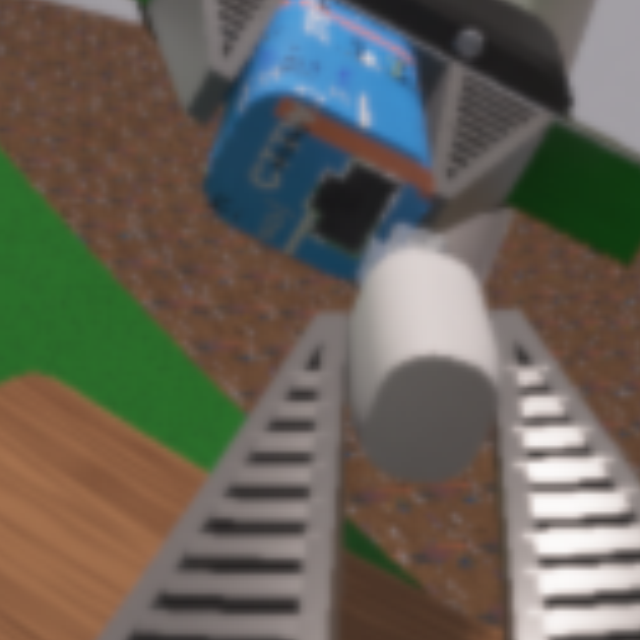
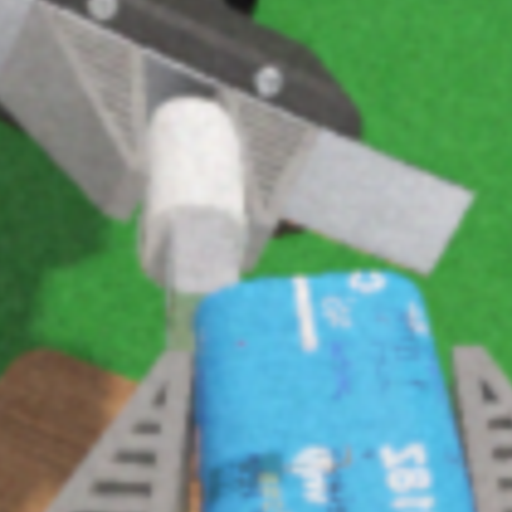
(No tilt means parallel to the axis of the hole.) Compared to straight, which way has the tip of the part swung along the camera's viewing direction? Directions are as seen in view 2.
Away from the camera

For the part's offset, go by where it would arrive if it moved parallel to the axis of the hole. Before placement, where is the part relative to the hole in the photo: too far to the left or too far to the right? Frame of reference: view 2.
It's too far to the left.

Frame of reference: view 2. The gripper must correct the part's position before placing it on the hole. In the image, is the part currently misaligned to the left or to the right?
To the left

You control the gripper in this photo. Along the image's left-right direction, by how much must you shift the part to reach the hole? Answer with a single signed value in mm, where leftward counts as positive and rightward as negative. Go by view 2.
-8.3 mm

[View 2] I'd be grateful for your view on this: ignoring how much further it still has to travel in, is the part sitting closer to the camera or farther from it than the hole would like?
farther

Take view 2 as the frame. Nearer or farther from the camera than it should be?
farther

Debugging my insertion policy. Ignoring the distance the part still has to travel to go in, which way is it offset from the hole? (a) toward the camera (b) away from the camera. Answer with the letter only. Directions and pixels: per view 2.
b
